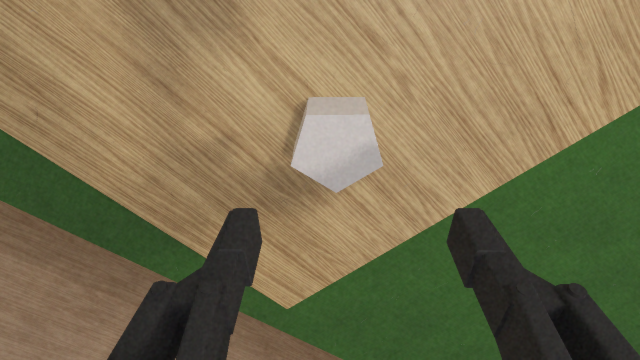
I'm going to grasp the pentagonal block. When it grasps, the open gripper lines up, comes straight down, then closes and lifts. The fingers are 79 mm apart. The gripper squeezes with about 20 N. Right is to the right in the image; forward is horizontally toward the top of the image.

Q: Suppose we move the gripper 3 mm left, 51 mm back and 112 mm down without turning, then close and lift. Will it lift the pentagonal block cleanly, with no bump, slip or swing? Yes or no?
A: No

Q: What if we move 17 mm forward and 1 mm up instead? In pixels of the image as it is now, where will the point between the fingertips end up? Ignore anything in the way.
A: (357, 194)

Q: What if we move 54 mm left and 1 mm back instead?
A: (226, 225)

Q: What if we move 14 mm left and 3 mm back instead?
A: (319, 230)

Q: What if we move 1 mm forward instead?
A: (354, 224)

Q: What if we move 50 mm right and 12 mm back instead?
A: (467, 248)

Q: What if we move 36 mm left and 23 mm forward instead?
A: (263, 179)

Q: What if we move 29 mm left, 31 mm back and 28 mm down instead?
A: (293, 233)
